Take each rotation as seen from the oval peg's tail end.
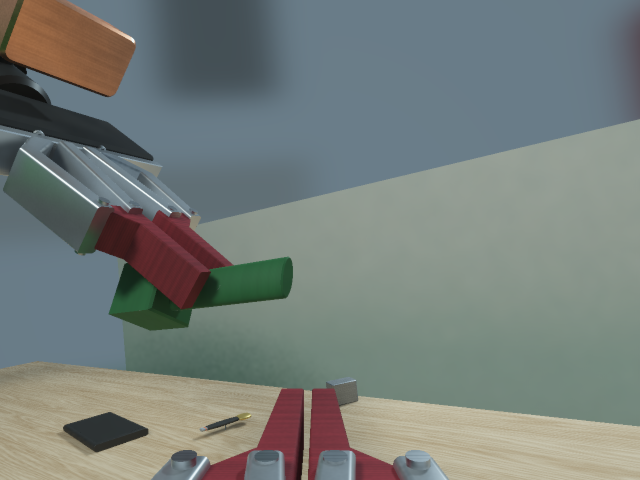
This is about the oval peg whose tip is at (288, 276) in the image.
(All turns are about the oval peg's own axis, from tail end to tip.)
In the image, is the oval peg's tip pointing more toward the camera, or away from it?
toward
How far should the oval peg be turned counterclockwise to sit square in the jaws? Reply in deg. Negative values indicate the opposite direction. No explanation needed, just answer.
-27
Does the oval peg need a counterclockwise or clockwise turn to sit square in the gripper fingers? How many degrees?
27° clockwise
